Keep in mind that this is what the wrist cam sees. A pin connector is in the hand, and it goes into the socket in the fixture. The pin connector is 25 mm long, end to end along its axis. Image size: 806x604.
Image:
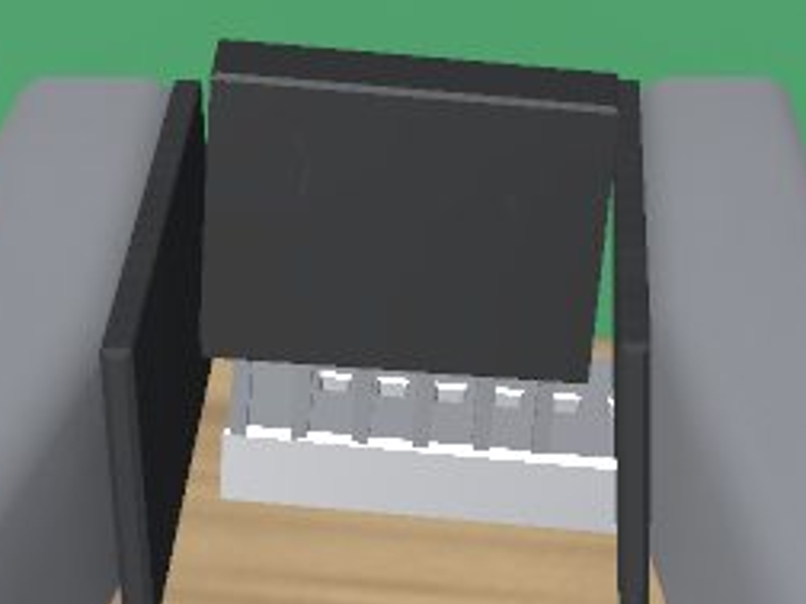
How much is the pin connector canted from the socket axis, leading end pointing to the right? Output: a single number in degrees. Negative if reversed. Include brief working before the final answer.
Leading end at [390, 440]
20 mm back along its center line: [413, 146]
If it were straight, that would be at [413, 146]
The difference has a component of 0.1 px to the left
At about 18.25 px/mm, that's 0.1 / 18.25 = 0.0 mm
Its rear end leans asin(0.0 / 20) = 0° that way
Answer: 0
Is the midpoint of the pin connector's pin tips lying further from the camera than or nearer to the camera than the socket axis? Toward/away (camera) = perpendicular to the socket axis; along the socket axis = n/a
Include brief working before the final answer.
Leading end at [390, 440], socket at [479, 395]
Gap along the axis ≈ 1.0 mm
Pushed straight in, it lands at [389, 454]
Its miss has a component of 65.5 px nearer to the camera
Scale that way ≈ 9.54 px/mm
Offset = 65.5 / 9.54 = 6.9 mm
Answer: nearer
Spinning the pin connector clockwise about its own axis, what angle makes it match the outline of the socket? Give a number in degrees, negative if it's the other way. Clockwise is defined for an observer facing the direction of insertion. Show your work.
Across its leading end, its midline runs from [229, 429] to [548, 450]
Matched to the socket, that would run from [230, 425] to [548, 454]
So it's rolled about 2° anticlockwise
Answer: 2
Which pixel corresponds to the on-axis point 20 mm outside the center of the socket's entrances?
[506, 110]
